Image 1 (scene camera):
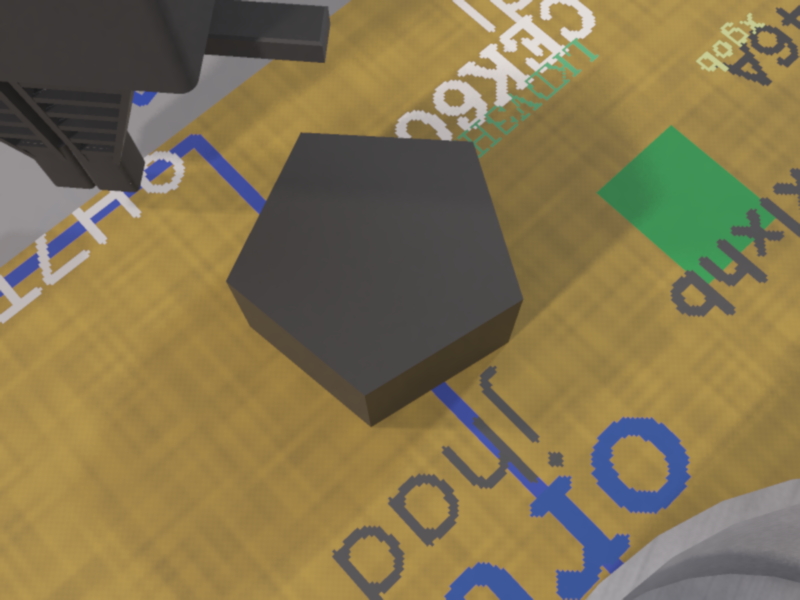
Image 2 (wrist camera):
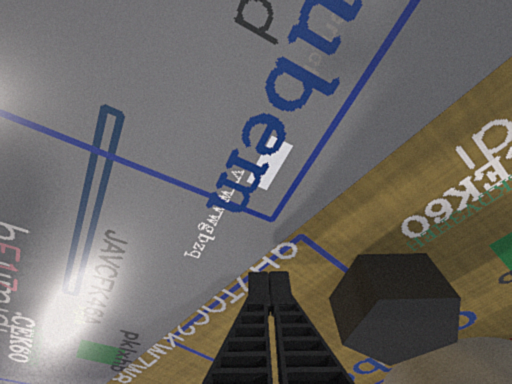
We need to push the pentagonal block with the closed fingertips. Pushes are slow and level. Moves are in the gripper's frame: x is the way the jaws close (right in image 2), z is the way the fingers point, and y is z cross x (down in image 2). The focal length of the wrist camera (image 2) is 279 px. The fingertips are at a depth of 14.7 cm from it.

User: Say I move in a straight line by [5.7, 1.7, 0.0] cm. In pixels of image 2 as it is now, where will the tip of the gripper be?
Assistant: [367, 297]

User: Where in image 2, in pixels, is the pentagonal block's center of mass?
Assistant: [392, 307]

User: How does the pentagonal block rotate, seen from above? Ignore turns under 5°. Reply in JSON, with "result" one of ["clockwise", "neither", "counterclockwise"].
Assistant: {"result": "neither"}
